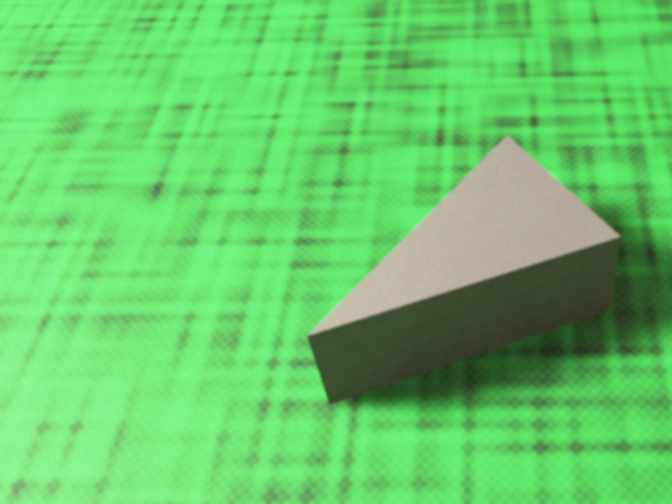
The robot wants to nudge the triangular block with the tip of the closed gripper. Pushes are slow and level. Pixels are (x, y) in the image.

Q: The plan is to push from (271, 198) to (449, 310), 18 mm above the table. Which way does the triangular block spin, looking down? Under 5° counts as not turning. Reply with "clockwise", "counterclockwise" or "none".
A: counterclockwise
